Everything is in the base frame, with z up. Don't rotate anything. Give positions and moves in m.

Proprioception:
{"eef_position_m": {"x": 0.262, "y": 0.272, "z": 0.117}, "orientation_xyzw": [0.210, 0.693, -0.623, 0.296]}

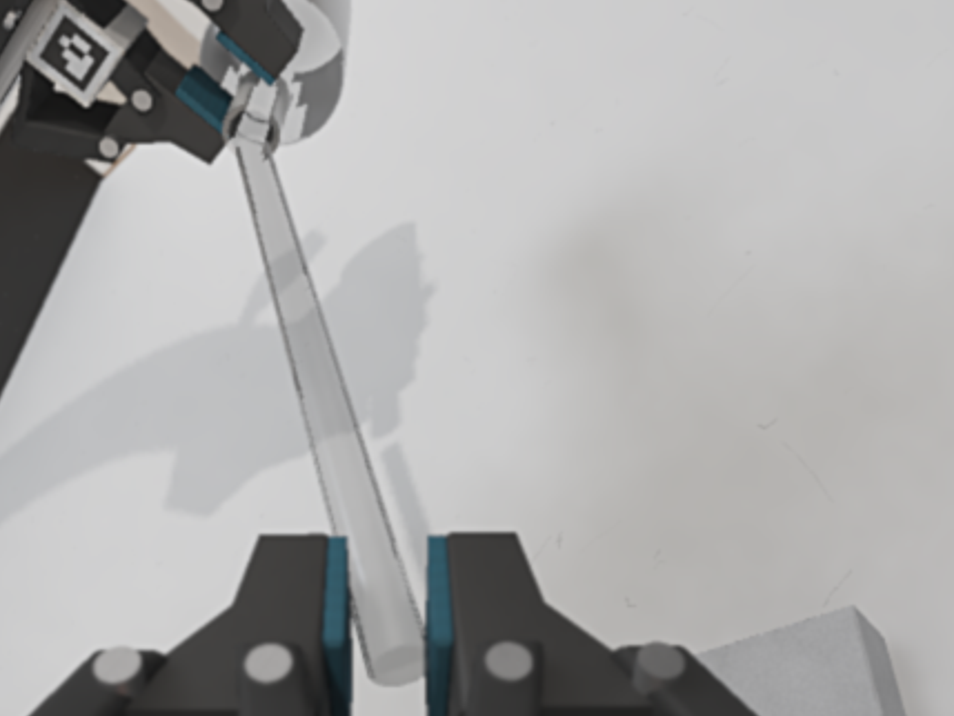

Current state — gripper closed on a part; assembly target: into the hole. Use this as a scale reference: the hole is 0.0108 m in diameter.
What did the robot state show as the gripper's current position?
{"x": 0.262, "y": 0.272, "z": 0.117}

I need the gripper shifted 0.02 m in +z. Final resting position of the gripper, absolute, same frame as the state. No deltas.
{"x": 0.262, "y": 0.272, "z": 0.137}
